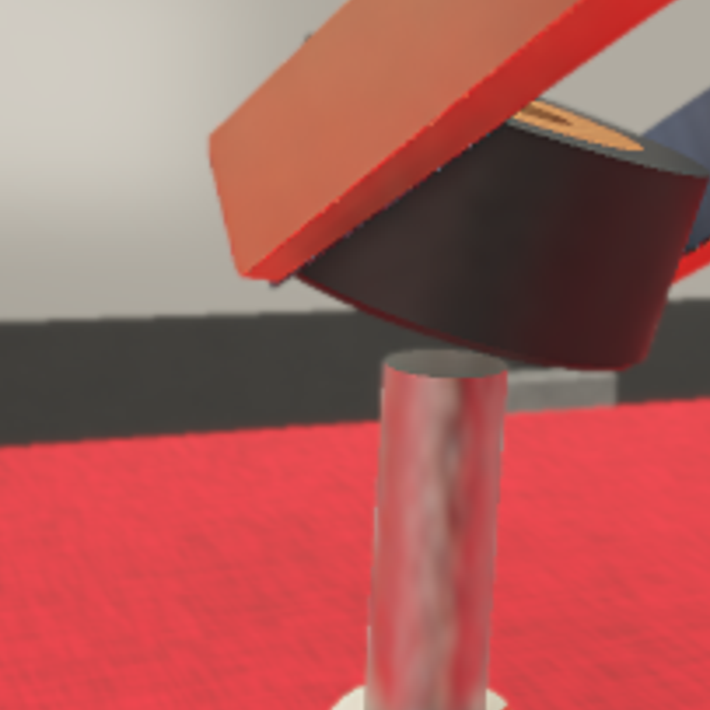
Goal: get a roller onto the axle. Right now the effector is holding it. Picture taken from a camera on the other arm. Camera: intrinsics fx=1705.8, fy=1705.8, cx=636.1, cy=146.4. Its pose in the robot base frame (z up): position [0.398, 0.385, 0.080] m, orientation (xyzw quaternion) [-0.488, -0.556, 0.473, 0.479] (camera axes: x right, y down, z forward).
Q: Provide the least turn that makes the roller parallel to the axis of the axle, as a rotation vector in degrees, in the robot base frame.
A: [15, 1, 0]
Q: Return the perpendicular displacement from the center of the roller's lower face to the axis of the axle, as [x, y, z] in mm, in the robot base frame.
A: [5.8, 1.3, 0.0]
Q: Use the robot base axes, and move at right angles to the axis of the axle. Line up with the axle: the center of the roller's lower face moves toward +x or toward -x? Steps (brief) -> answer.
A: Move to the right ≈ 0.4 mm, along [-0.16, 0.99, 0.00]
Move further from the camera ≈ -5.9 mm, along [-0.99, -0.16, 0.00]
x: 0.4 × -0.16 + -5.9 × -0.99 = 5.8 mm
Answer: +x
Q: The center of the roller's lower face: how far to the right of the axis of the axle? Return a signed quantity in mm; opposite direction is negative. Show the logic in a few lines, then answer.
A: Leading end at (445, 294), axle at (446, 363)
Gap along the axis ≈ 4.5 mm
Pushed straight on, it lands at (442, 347)
Its miss has a component of 4.8 px to the left
Scale that way ≈ 12.34 px/mm
Offset = 4.8 / 12.34 = 0.4 mm
Answer: -0.4
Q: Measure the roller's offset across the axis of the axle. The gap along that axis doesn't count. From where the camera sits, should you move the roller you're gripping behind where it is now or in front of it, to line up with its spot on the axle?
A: In front
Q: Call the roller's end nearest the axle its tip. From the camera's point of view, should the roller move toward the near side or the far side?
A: Toward the near side.
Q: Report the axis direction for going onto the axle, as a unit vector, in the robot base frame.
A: [0.00, 0.00, -1.00]
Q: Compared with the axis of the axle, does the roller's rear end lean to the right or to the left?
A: right
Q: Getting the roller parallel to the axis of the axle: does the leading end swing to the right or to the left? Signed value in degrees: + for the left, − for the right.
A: -15
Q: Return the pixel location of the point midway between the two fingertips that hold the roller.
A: (420, 242)
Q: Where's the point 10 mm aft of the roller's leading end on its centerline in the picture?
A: (484, 180)
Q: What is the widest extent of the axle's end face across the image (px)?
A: 124
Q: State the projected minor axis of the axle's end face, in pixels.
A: 28
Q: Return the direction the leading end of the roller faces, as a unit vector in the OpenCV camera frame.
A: [-0.33, 0.94, 0.08]
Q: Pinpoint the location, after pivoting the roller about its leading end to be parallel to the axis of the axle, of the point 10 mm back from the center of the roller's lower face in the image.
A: (453, 174)
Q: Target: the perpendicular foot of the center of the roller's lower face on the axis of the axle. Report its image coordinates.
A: (449, 308)
